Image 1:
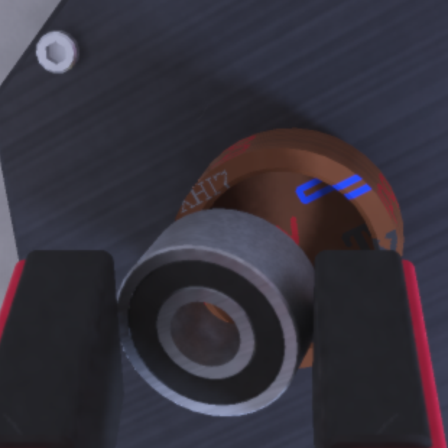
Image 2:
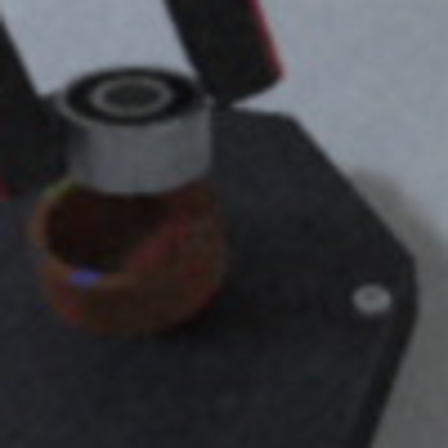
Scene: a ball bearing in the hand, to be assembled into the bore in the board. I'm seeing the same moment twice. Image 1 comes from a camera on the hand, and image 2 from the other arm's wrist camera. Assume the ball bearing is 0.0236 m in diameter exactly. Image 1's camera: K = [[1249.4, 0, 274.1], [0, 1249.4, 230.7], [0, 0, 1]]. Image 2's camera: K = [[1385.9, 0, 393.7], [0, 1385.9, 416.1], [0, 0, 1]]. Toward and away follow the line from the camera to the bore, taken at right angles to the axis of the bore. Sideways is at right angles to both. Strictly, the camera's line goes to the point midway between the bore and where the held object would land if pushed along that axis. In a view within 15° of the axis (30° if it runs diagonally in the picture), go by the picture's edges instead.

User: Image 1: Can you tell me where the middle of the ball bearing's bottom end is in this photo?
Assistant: (233, 293)
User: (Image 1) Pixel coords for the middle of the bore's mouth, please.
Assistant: (283, 261)
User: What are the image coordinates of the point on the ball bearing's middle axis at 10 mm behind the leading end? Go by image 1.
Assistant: (206, 332)
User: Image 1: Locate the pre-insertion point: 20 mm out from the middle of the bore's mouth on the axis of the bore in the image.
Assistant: (262, 316)
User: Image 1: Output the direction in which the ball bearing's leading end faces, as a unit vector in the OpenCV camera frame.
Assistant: [0.29, -0.43, 0.85]
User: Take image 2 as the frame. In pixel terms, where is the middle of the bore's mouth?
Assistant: (121, 218)
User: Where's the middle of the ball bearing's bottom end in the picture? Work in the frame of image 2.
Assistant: (137, 156)
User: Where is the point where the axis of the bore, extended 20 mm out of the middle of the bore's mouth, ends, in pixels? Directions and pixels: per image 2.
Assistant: (93, 121)
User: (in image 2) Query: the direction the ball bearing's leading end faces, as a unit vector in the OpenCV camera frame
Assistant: [-0.04, 0.78, 0.63]
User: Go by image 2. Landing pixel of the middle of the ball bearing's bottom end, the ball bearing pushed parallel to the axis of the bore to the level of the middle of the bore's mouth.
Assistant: (149, 205)
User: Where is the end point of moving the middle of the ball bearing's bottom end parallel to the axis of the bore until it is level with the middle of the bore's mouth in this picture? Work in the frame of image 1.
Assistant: (245, 266)
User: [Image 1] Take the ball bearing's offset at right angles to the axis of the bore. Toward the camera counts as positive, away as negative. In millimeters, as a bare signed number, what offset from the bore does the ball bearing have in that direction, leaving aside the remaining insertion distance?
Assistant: -2.8
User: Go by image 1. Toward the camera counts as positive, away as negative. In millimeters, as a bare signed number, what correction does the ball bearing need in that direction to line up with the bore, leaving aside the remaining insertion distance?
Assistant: 2.8
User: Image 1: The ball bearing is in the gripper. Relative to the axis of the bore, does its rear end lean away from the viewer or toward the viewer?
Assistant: Away
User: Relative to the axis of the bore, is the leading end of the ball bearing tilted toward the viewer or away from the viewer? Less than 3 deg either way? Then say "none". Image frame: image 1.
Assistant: Toward
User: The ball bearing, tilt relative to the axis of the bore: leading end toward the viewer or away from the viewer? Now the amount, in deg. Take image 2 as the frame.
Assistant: Toward, 9 deg
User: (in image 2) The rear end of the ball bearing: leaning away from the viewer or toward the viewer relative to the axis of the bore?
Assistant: Away
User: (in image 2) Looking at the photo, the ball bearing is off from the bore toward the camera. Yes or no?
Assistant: No
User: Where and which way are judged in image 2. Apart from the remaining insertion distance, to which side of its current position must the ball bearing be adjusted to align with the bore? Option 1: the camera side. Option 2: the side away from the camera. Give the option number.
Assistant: 1
